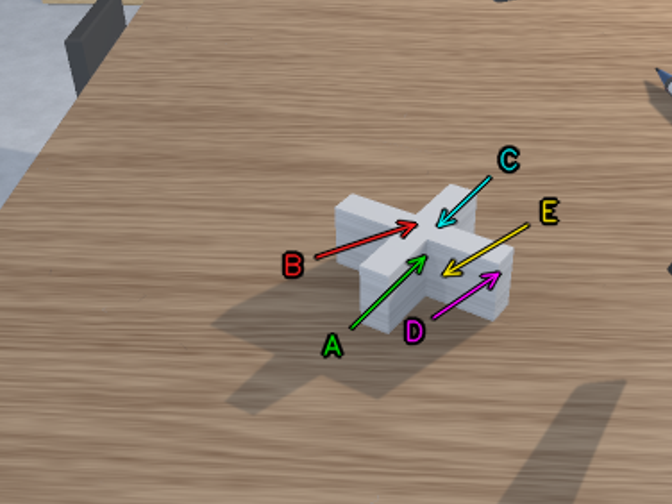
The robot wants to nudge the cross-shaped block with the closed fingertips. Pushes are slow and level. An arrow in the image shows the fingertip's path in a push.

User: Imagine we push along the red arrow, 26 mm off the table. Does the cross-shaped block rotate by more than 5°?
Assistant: Yes
